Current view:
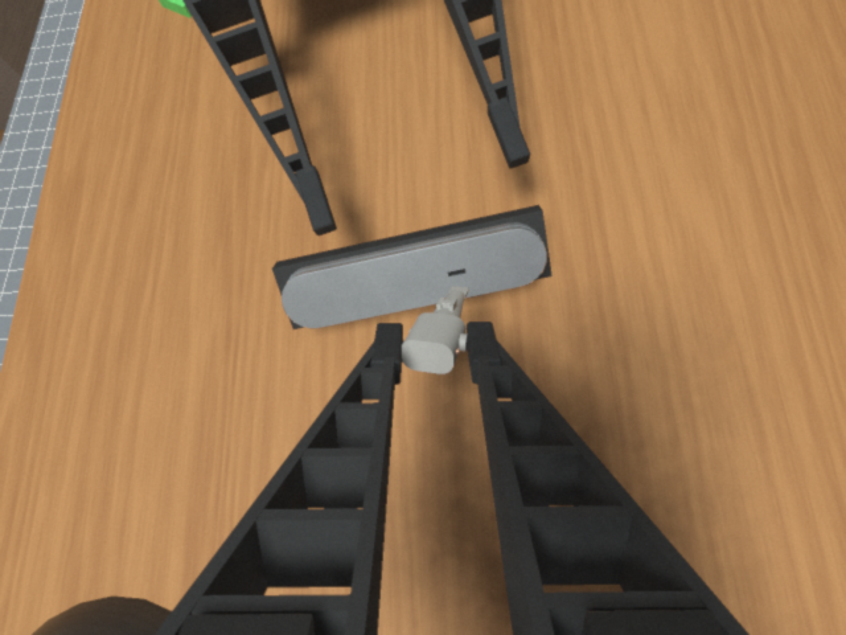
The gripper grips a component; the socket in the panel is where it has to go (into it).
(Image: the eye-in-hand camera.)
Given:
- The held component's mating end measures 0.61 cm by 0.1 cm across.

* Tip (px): (460, 287)
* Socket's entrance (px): (456, 272)
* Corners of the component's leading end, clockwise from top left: (452, 285), (469, 287), (469, 290), (452, 288)
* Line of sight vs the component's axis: 29 degrees
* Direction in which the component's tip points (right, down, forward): [0.27, -0.48, 0.83]
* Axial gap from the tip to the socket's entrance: 2.90 cm
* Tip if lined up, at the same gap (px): (461, 301)
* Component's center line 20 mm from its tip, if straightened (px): (464, 311)
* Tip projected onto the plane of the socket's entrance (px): (456, 260)
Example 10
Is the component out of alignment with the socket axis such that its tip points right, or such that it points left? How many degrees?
16 degrees right
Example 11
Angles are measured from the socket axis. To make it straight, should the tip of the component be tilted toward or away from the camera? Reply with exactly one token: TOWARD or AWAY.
AWAY
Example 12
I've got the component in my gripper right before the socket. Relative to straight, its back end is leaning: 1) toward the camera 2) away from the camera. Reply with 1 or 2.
2
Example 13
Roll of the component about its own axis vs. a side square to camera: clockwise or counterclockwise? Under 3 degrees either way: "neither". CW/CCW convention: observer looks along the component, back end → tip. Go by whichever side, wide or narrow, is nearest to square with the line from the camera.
Counterclockwise
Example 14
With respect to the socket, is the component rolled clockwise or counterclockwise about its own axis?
Clockwise
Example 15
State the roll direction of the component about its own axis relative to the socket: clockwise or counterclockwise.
Clockwise
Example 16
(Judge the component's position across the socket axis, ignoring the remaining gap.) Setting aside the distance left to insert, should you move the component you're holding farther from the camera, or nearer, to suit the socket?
Farther
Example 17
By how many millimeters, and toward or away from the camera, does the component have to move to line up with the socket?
5.1 mm away from the camera.
